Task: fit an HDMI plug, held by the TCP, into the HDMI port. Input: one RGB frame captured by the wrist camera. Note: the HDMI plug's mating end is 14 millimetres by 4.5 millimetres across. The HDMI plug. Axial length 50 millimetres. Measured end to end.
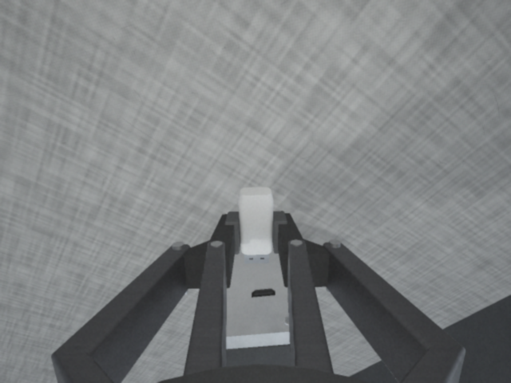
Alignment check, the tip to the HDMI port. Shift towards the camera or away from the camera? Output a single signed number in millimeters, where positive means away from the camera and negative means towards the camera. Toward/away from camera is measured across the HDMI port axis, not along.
-6.2
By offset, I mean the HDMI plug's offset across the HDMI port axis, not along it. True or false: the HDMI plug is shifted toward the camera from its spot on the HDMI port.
False
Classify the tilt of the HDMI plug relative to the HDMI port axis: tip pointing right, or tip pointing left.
left
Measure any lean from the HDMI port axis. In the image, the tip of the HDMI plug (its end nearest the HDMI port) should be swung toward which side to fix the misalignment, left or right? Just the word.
right
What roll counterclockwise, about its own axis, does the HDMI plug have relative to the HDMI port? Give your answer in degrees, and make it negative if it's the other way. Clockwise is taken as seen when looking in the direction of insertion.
0
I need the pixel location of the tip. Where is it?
(256, 260)
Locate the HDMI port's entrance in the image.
(263, 292)
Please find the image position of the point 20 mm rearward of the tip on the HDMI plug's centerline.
(256, 235)
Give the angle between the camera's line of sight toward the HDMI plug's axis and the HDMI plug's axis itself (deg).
40
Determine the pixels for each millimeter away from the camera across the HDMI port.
1.4
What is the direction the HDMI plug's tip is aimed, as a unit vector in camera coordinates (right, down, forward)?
[0.01, 0.81, 0.59]
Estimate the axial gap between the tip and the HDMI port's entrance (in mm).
22.4
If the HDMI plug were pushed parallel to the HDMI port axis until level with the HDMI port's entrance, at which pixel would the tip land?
(261, 284)
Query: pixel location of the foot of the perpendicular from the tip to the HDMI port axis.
(258, 269)
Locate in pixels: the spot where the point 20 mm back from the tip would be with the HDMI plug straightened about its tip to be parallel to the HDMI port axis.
(251, 236)
